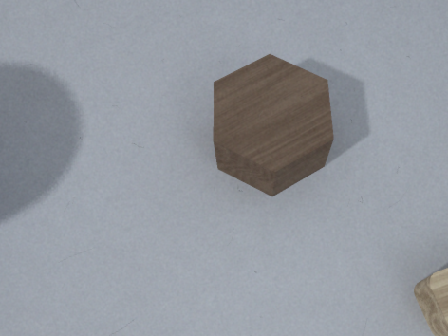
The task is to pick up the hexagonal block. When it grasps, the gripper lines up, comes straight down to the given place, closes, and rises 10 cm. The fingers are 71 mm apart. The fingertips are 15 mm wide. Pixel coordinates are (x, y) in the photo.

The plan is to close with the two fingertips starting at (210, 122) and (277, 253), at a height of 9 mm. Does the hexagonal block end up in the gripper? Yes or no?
No
